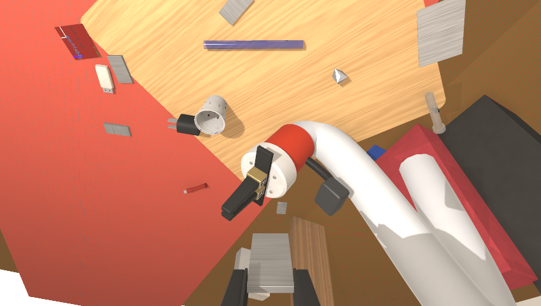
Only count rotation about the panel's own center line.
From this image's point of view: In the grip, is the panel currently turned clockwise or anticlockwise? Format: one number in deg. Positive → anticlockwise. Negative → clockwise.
0
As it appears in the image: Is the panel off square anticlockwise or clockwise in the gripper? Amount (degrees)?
0 degrees
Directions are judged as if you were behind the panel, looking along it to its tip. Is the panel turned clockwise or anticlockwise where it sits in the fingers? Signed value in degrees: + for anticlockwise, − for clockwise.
0
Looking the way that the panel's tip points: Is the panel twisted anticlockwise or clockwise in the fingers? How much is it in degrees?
0 degrees
